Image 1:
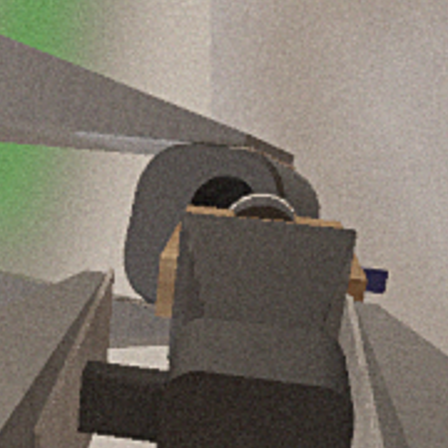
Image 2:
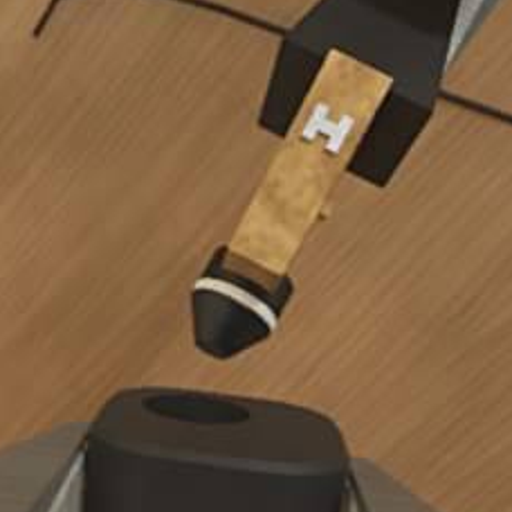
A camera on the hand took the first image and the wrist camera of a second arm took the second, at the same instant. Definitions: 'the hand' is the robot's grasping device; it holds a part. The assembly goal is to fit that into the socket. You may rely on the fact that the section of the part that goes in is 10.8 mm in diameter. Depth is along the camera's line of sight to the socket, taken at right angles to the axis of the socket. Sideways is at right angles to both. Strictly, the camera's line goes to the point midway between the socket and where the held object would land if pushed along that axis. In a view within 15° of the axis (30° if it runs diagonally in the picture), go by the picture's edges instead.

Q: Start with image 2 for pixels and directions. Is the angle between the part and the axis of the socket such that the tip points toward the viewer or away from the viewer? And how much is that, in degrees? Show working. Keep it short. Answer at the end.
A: If it were straight, the part would be seen about 79° from end-on
It's seen about 106° from end-on
Its back end leans 106 - 79 = 27° away from the viewer, so its tip points toward the viewer
Answer: toward, 27°
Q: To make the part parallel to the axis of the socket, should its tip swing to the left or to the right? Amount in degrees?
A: right, 21°
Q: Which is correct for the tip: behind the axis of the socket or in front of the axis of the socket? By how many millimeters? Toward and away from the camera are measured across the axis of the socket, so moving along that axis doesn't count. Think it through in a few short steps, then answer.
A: Image 2: tip at [210, 350], socket at [196, 408]
Image 1: tip at [261, 220], socket at [222, 213]
Let g be the gap along the axis, d the offset away from image 2's camera, and s the offset to the right in image 2
s ≈ 0.8 mm
In image 2 it looks 7.1 mm out along the axis: 0.97 g + 0.25 d = 7.1
In image 1 it looks -5.8 mm out along the axis: 0.46 g - 0.87 d - 0.16 s = -5.8
Solving: g = 5.0 mm, d = 9.1 mm
Answer: behind, 9.1 mm
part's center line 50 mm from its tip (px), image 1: [255, 354]
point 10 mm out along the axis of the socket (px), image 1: [192, 203]
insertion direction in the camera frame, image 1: [0.56, 0.06, 0.82]
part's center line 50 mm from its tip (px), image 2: [396, 9]
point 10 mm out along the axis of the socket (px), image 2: [207, 320]
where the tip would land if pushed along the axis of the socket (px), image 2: [205, 390]
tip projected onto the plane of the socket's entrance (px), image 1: [274, 225]
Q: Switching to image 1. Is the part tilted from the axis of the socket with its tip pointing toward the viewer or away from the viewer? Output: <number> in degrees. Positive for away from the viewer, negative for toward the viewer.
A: 31
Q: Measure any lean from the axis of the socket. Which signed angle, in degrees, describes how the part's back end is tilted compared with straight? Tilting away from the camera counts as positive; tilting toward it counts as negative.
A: -31°
